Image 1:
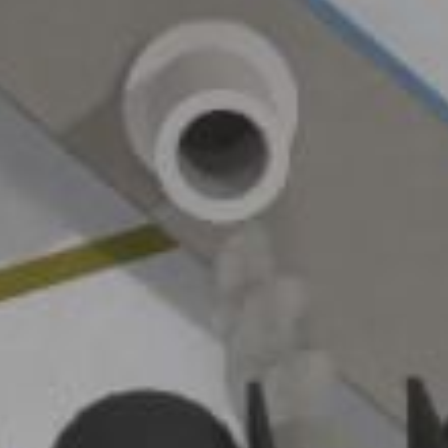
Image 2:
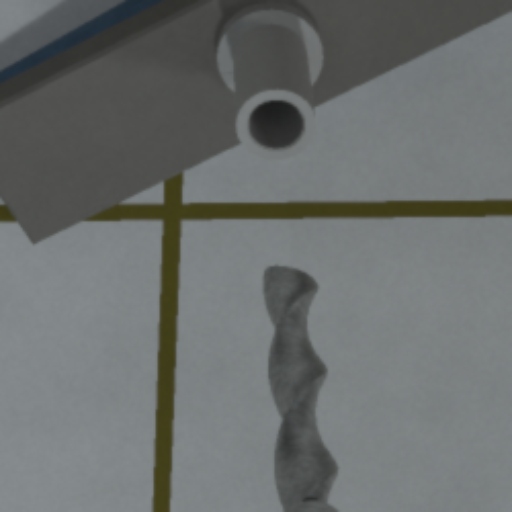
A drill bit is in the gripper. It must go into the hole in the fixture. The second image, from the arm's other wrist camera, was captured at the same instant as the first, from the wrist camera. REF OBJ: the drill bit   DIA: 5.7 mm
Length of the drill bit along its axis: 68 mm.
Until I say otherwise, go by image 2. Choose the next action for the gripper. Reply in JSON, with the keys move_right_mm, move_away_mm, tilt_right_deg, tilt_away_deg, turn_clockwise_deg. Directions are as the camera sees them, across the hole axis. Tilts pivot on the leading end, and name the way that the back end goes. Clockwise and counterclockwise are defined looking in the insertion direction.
{"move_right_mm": -0.1, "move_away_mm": -0.1, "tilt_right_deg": 0, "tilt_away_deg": 0, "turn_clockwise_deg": 0}

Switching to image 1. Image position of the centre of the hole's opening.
(222, 155)

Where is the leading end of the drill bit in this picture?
(252, 268)

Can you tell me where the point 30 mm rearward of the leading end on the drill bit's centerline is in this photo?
(293, 424)

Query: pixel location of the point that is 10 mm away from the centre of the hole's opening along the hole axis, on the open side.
(230, 186)

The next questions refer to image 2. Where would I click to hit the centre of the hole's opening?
(276, 125)

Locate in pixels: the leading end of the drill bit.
(290, 278)

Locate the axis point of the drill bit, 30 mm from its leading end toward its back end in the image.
(306, 466)

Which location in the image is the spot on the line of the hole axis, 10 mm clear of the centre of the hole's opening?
(279, 167)

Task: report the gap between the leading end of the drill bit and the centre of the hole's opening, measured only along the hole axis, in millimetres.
32.8 mm

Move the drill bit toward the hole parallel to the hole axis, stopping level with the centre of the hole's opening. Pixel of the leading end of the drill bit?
(276, 125)

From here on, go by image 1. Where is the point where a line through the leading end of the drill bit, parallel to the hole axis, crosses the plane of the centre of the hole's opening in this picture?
(223, 153)
